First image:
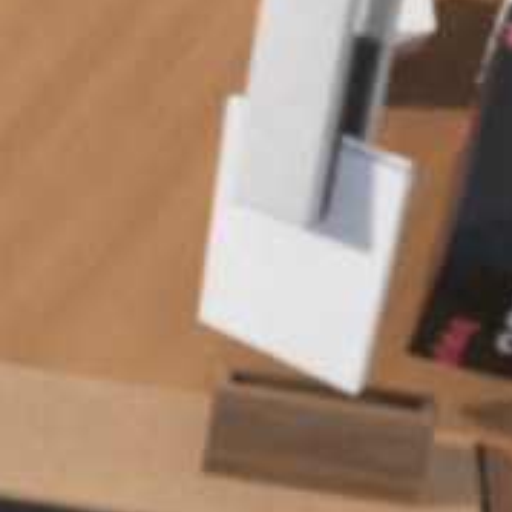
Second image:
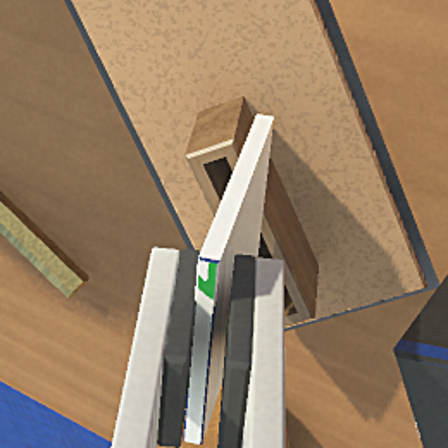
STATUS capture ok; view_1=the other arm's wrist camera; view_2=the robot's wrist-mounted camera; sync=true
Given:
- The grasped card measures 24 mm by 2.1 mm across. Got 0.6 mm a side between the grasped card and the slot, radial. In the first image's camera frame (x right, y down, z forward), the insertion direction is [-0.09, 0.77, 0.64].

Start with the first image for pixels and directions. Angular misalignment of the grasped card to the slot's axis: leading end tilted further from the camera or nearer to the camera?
further
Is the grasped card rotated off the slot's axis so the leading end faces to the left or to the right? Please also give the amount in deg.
0°
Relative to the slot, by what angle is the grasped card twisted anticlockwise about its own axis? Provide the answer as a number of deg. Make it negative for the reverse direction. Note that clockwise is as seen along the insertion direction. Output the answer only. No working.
-28
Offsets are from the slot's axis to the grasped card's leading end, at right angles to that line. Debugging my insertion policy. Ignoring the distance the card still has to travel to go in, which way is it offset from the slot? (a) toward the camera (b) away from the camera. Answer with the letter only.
b
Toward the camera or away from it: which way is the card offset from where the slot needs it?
Away
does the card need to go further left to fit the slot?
no
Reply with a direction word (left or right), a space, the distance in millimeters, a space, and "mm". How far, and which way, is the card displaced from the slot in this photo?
left 7 mm
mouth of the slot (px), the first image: (326, 390)
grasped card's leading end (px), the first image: (279, 352)
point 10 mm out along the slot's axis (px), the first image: (341, 323)
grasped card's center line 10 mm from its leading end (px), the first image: (291, 288)
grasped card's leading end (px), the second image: (256, 199)
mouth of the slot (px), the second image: (251, 241)
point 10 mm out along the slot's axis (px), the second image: (244, 282)
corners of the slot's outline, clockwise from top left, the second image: (202, 164), (225, 156), (298, 312), (276, 319)
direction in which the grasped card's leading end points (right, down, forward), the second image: [0.18, -0.49, 0.85]
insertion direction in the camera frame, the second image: [0.08, -0.47, 0.88]
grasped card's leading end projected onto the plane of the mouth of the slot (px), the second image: (257, 190)
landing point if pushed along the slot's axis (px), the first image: (276, 368)
